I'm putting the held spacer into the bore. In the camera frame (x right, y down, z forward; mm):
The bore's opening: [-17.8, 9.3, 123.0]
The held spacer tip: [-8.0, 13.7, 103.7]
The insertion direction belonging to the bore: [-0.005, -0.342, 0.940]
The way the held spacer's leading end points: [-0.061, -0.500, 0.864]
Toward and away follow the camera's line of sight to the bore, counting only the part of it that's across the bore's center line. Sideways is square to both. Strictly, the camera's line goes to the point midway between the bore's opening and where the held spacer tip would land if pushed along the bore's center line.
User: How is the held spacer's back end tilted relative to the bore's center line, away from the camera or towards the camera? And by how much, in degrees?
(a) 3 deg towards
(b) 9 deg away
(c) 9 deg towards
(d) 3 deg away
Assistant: b

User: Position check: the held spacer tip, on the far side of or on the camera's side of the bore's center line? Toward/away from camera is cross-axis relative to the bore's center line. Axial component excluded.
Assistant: Camera's side

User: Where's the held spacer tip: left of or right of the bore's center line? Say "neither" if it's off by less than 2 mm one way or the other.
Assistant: Right
